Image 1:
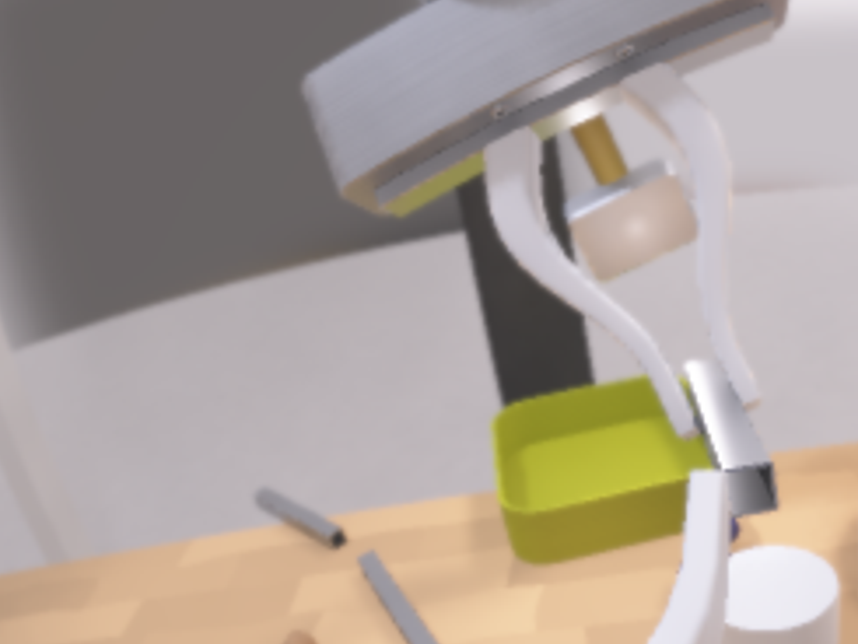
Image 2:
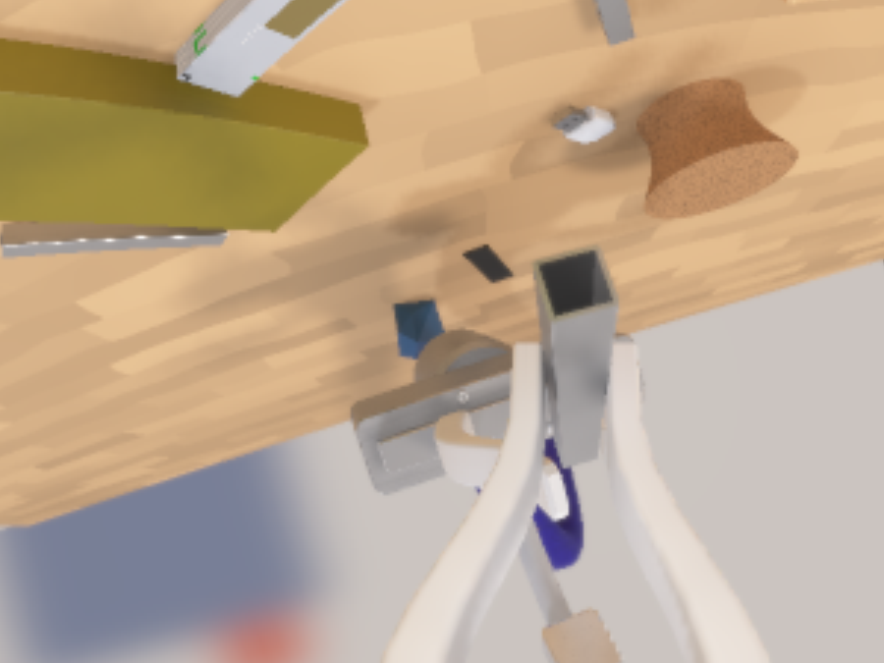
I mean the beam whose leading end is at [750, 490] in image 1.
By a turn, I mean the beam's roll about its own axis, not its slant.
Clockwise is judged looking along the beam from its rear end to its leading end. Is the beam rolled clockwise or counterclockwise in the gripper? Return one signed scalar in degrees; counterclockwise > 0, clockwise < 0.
17

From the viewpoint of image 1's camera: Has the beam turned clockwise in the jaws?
yes

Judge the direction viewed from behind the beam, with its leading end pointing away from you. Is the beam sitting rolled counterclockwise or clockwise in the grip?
counterclockwise
